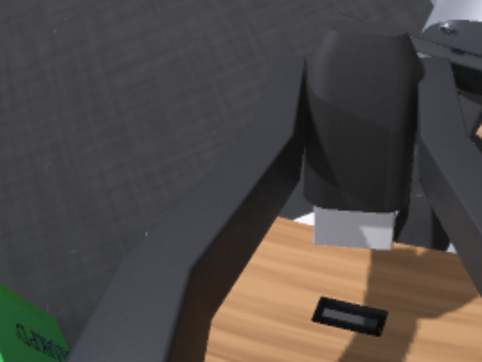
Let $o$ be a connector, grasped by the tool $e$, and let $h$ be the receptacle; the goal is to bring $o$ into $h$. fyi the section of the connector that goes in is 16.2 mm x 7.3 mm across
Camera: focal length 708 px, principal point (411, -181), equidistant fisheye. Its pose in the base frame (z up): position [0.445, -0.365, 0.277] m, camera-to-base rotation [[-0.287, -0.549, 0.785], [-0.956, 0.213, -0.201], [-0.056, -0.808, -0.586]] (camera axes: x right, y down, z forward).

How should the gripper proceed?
Swing the connector's back end 7 degrees to the left and 19 degrees toward the viewer, pivoting on its tip. Twist it 14 degrees clockwise, as seen from its back end. Shift the connector 3 mm to the left and 3 mm toward the viewer. Then guide it straight in.
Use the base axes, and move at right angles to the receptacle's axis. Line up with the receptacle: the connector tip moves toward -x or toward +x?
-x
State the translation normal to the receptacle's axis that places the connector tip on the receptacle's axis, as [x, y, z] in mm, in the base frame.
[-2.8, 2.9, 1.1]
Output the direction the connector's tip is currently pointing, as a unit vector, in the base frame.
[-0.51, 0.28, -0.81]
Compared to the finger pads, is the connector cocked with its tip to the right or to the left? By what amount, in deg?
left, 4 degrees
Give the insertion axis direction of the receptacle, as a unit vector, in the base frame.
[-0.24, 0.13, -0.96]
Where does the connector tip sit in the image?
(353, 238)
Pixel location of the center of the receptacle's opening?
(349, 316)
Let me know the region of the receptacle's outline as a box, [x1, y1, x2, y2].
[310, 295, 389, 337]
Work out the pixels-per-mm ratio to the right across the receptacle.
4.3
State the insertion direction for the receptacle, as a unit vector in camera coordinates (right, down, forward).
[0.00, 0.94, 0.35]
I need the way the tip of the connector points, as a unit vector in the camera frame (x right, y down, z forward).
[-0.08, 1.00, 0.02]
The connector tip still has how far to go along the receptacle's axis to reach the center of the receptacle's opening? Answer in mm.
29 mm
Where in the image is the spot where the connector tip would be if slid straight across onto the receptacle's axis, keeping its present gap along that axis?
(342, 251)
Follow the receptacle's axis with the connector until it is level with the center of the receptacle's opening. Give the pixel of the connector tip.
(359, 304)
